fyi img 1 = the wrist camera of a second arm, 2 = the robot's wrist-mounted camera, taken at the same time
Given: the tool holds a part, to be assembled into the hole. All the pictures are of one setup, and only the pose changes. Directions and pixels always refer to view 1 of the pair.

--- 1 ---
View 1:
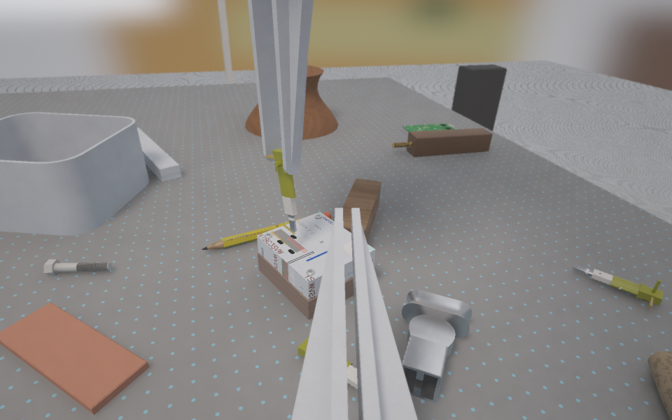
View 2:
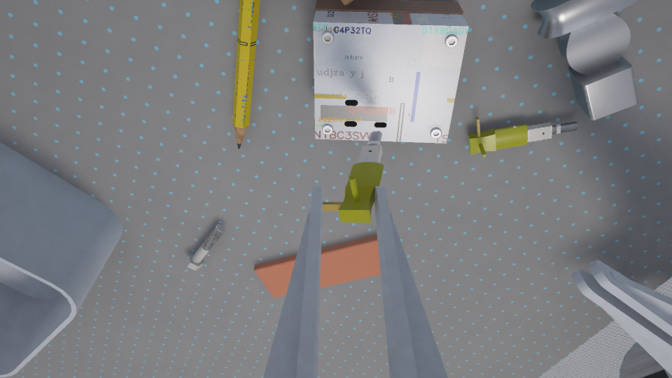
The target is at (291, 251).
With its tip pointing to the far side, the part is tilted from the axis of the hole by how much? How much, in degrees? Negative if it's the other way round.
-7
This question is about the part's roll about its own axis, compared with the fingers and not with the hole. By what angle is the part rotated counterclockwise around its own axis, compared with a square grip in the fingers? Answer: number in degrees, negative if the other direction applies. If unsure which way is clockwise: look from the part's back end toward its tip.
10
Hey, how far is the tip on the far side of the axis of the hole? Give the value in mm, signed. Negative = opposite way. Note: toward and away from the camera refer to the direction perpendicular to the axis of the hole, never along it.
3.7
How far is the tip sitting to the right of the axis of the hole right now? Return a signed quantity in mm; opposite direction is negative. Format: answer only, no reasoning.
1.9
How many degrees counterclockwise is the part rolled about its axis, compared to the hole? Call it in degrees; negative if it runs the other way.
11
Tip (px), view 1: (293, 231)

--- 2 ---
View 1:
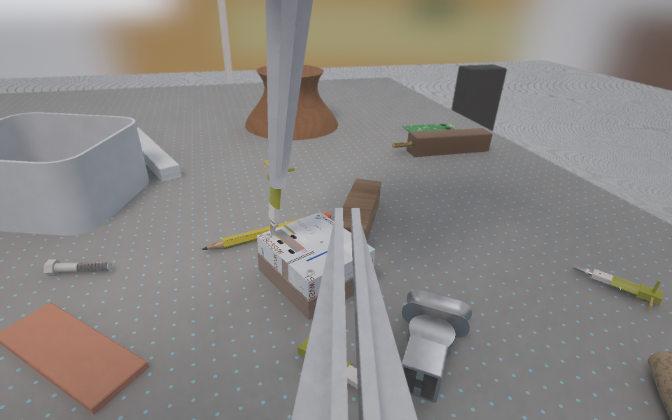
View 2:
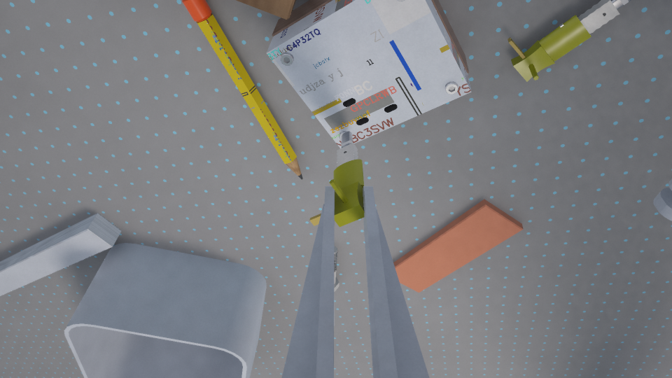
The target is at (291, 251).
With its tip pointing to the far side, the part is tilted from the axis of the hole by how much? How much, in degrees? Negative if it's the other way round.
6
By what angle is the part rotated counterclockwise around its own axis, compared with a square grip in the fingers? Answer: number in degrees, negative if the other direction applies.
29
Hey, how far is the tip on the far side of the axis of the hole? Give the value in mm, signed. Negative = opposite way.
17.3
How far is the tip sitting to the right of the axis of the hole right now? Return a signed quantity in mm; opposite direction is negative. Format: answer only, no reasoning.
-11.0
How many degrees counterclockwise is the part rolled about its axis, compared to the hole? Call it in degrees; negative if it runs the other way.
-4
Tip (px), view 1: (272, 233)

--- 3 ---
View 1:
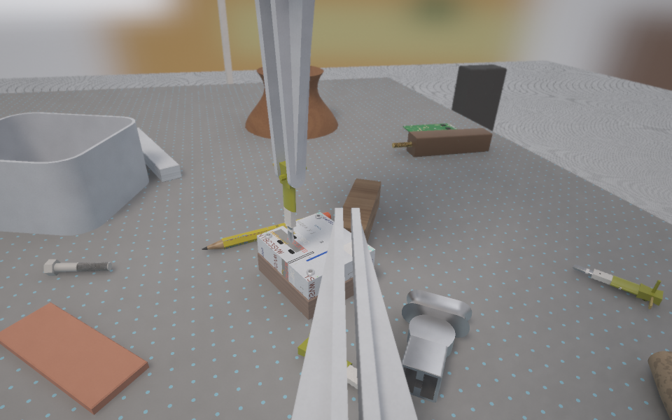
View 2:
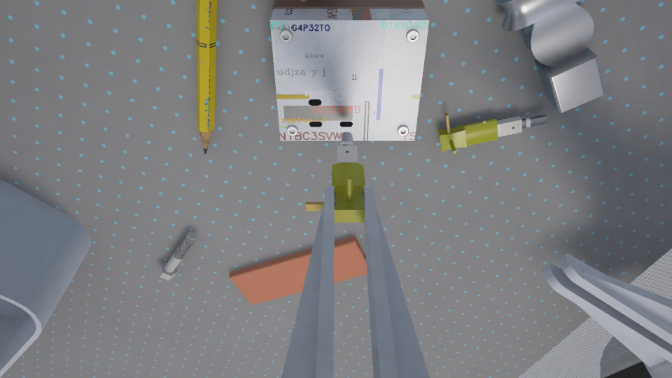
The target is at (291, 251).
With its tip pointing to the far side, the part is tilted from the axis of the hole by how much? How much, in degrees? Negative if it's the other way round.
0
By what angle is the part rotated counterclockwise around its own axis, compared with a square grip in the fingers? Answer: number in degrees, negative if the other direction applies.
0
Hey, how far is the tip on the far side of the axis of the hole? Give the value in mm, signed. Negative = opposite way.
0.0
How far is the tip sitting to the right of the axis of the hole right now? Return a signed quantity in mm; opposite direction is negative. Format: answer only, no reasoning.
0.0
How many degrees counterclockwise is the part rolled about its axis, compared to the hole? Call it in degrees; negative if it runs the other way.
0
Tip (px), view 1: (290, 241)

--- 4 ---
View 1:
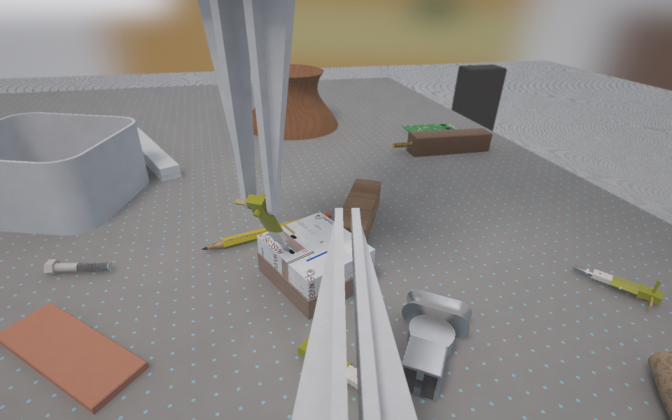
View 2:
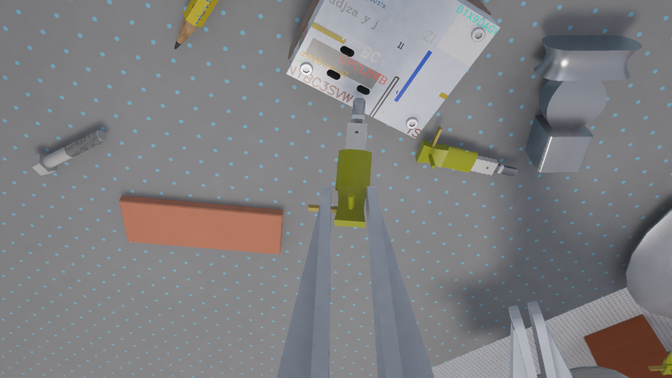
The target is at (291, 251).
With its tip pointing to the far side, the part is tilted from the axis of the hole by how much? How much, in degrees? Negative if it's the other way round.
21
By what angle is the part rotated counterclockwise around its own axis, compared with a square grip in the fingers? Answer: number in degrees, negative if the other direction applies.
1
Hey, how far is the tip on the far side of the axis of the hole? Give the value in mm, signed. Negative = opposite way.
-1.5
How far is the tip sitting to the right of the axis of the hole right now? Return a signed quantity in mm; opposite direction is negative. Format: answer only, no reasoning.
-2.5
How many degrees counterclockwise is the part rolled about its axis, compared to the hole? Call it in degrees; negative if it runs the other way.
29
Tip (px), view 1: (287, 250)
